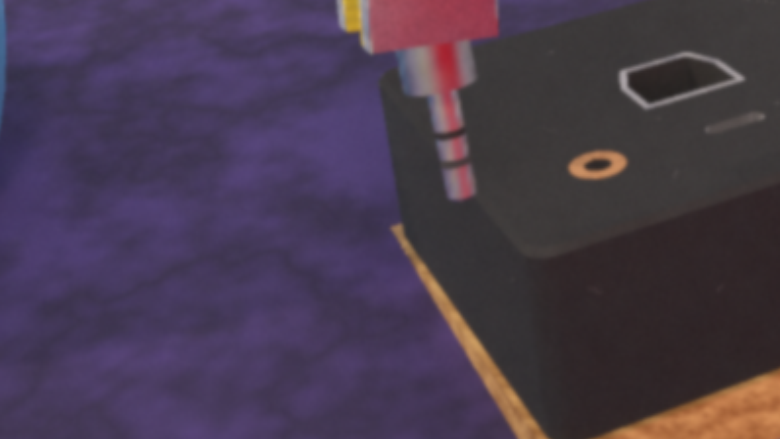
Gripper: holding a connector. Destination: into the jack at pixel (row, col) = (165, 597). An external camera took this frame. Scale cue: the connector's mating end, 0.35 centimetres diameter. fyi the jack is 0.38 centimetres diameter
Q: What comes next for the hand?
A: Tilt the connector's rear end 2.9° right and 8.6° toward the camera, pivoting on its tip. Move the connector 16.9 mm right and 17.7 mm away from the camera. Then slide it straight in.
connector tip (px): (463, 197)
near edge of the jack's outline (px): (599, 171)
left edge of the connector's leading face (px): (452, 199)
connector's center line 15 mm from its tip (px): (438, 75)
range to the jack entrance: 21.4 cm
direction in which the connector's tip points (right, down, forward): [0.17, 0.97, 0.16]
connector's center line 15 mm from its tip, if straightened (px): (445, 80)
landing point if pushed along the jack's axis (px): (471, 252)
